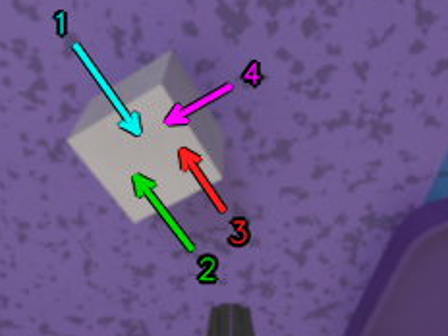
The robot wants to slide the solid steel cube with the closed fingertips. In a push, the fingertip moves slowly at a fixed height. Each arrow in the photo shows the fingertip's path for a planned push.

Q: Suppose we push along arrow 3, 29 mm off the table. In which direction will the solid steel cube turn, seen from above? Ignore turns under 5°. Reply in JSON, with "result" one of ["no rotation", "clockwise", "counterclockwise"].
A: {"result": "counterclockwise"}

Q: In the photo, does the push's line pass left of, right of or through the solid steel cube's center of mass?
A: Right of it

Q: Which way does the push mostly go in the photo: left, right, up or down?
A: up
